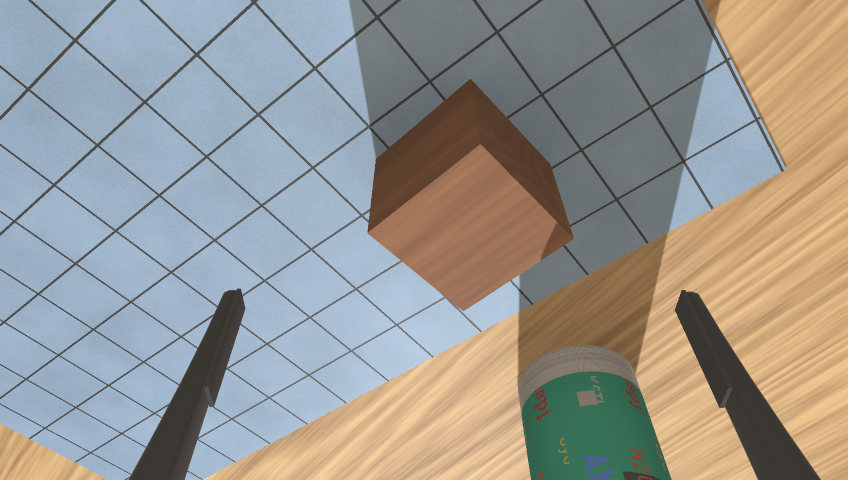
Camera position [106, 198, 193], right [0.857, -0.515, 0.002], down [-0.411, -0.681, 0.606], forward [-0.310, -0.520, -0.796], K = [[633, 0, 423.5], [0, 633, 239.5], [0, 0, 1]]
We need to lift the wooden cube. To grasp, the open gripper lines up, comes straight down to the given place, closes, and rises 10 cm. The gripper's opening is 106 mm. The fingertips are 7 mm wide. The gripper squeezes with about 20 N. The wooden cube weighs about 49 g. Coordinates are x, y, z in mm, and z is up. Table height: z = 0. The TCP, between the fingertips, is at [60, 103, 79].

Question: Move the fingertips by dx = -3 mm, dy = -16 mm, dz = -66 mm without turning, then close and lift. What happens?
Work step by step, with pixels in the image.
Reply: Open fingertips: [310, 199] and [621, 200]
Their height above the table: 13 mm
Way in: clear.
The fingers overlap it by 31 mm from their tips.
They meet a corner or a slope.
That's too steep for friction to hold.
Answer: It slips out as the fingers close.
